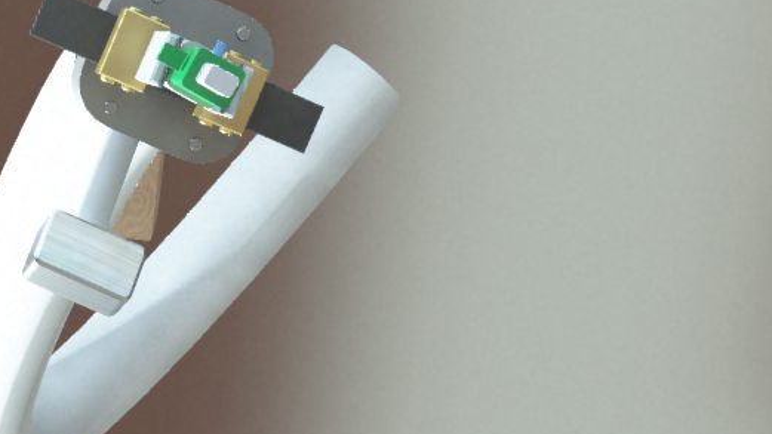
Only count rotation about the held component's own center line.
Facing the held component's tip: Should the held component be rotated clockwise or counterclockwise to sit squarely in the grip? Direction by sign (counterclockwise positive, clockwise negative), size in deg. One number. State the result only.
5.9
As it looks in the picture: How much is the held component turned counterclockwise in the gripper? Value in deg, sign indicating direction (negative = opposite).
-5.9
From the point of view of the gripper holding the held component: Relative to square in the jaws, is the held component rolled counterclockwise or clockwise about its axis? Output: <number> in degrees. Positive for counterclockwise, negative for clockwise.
5.9
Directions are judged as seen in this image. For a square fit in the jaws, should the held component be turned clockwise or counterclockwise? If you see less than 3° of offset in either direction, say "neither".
Counterclockwise
